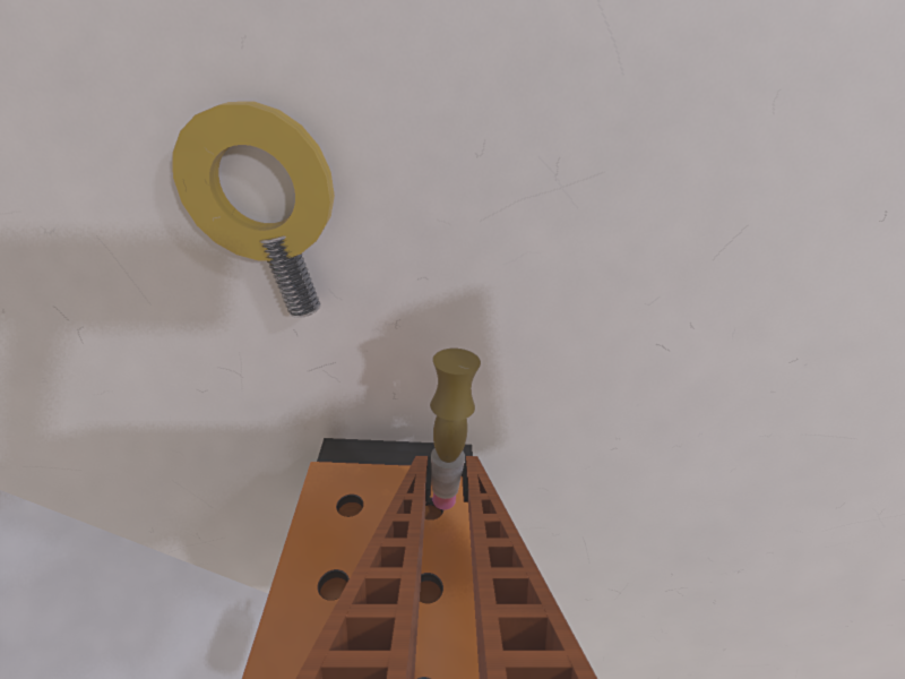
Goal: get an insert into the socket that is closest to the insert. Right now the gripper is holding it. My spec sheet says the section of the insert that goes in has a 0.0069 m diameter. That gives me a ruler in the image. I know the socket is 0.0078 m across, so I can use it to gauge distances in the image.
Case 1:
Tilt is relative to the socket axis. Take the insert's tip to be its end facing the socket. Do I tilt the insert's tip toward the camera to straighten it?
No.
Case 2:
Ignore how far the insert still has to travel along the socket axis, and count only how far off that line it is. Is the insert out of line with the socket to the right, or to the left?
right
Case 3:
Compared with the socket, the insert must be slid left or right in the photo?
Left
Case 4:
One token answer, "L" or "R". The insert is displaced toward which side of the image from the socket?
R
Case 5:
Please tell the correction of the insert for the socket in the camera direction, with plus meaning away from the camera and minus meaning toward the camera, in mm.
+1.2 mm
